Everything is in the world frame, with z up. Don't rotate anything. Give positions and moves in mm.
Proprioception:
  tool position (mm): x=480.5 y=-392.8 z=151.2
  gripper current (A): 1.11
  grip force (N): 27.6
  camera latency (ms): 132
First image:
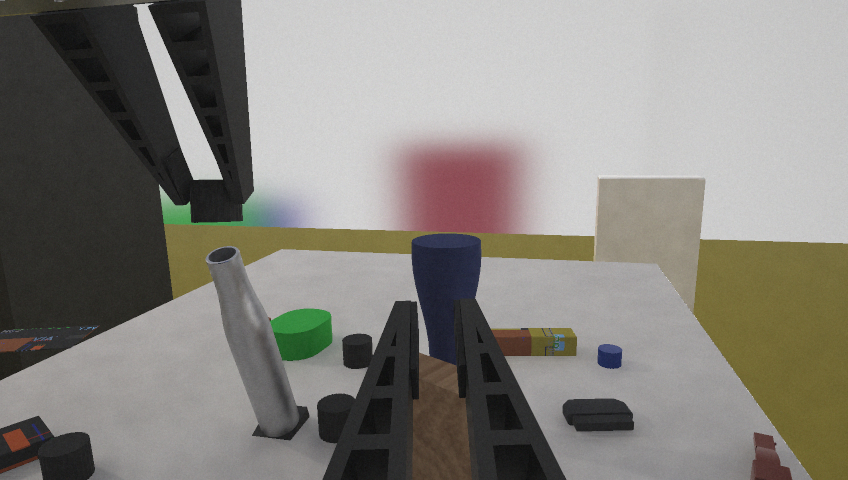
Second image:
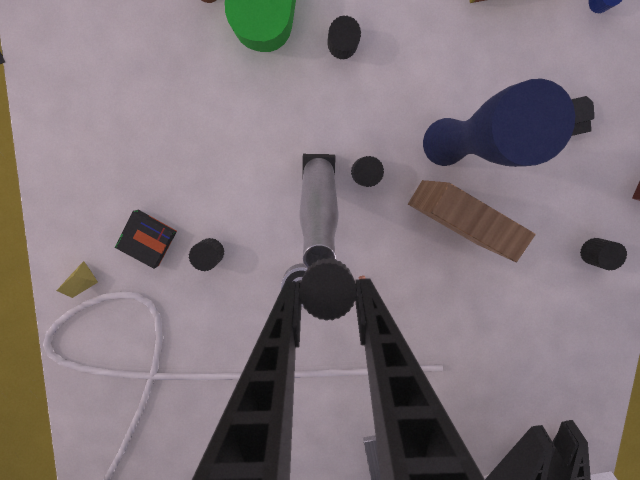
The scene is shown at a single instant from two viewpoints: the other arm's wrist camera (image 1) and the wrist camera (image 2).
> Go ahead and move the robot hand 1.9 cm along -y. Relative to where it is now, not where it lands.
x=0.0 y=-19.0 z=0.0
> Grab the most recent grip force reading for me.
27.6 N
